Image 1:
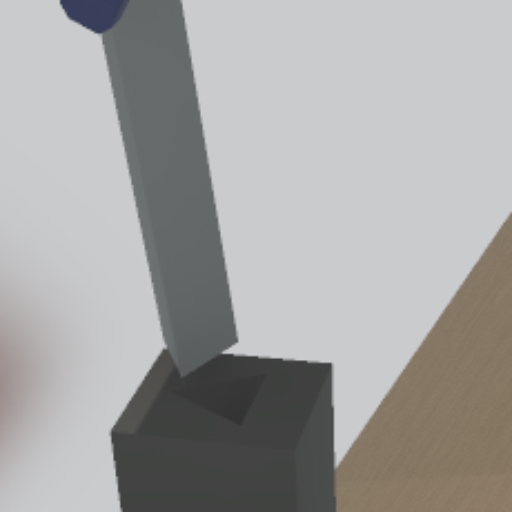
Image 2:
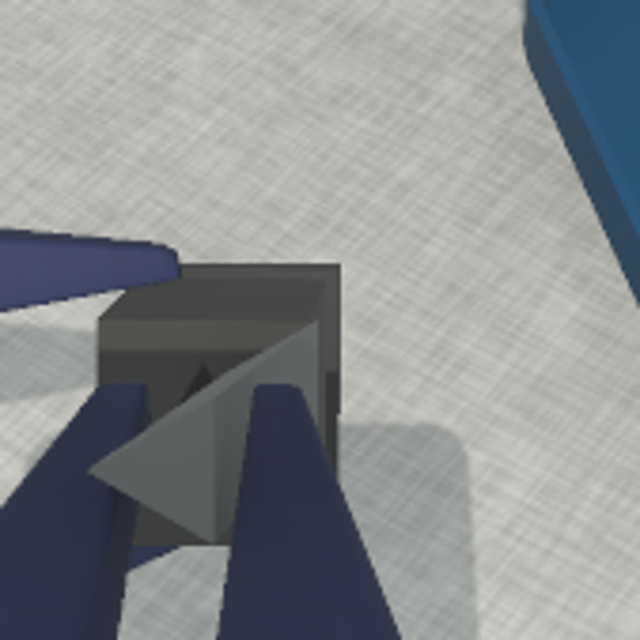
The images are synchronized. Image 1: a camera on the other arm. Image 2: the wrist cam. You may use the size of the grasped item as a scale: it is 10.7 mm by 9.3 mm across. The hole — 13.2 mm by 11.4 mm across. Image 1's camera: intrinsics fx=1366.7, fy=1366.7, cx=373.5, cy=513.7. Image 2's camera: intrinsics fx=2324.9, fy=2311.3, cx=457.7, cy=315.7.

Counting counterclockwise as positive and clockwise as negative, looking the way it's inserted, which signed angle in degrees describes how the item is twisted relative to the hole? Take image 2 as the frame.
-29°

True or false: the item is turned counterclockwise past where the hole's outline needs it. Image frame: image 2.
False

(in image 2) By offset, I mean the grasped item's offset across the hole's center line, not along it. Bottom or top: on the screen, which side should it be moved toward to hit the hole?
bottom

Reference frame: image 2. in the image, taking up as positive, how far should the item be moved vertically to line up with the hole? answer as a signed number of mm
-6.6 mm

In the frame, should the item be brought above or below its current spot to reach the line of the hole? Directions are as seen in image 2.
Below

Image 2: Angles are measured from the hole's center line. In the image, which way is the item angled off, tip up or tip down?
Tip down

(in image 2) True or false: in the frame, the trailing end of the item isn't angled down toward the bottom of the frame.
True

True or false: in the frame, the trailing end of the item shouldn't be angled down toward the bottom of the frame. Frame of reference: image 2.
False

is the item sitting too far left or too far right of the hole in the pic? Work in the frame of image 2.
too far right

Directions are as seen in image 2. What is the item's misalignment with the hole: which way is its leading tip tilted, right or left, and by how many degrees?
Right, 3 degrees
